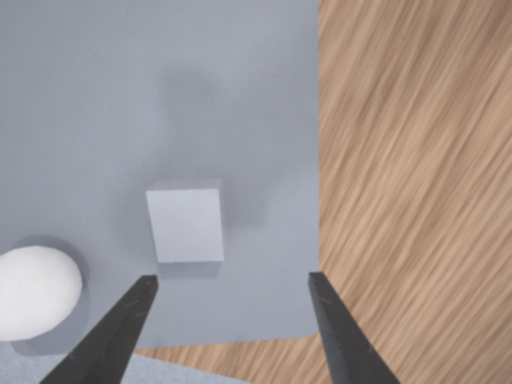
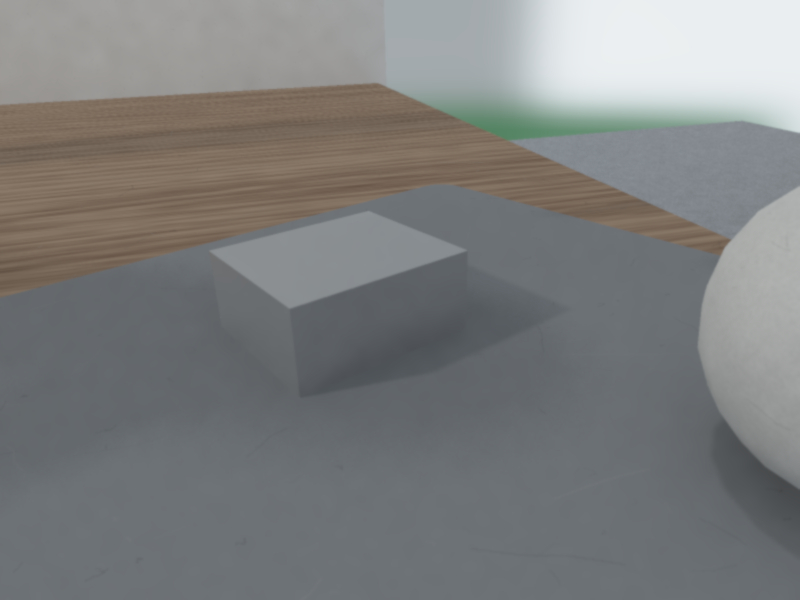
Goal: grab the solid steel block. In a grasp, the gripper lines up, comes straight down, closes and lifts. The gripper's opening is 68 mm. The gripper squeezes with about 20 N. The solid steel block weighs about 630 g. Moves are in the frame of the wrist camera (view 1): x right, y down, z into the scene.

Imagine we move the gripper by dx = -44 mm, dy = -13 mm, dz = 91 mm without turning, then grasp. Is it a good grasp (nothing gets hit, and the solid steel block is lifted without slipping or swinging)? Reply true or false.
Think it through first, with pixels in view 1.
Open fingertips: [144, 225] and [230, 224]
Their height above the table: 15 mm
Way in: clear.
The fingers overlap it by 11 mm from their tips.
Width at the pads: 51 mm
Once gripped, the pads press on it head-on.
Weight: about 630 g
Center of mass: [190, 219], 3 mm horizontally from the middle of where it's gripped
The pads can hold that.
Answer: true

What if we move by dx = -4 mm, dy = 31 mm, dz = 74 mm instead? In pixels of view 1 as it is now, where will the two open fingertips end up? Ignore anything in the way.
[188, 289] and [282, 287]

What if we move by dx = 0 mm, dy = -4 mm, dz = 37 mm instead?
[180, 253] and [296, 251]

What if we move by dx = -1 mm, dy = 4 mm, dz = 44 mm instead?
[182, 264] and [293, 262]

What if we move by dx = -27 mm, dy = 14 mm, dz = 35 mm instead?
[133, 285] and [249, 283]
